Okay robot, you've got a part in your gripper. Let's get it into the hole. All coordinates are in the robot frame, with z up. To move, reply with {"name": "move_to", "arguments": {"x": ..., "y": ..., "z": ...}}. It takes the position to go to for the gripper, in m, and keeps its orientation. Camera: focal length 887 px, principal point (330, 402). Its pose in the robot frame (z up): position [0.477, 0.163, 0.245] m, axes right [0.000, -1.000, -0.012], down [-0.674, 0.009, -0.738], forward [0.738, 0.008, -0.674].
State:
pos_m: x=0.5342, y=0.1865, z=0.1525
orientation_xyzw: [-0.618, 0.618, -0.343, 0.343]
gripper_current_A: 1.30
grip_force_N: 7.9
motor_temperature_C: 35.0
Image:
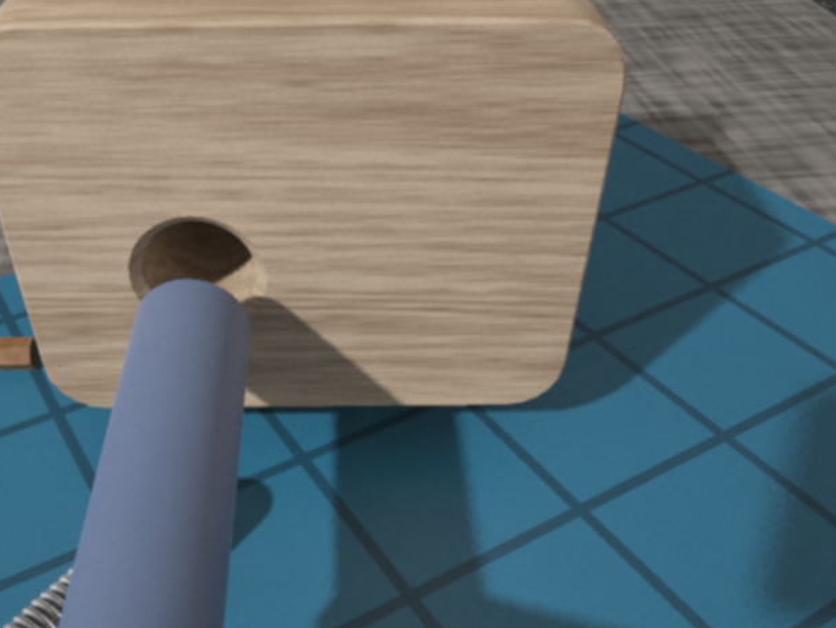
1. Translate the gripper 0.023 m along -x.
{"name": "move_to", "arguments": {"x": 0.5112, "y": 0.1865, "z": 0.1525}}

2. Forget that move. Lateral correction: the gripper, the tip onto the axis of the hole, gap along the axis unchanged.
{"name": "move_to", "arguments": {"x": 0.5342, "y": 0.1862, "z": 0.1567}}
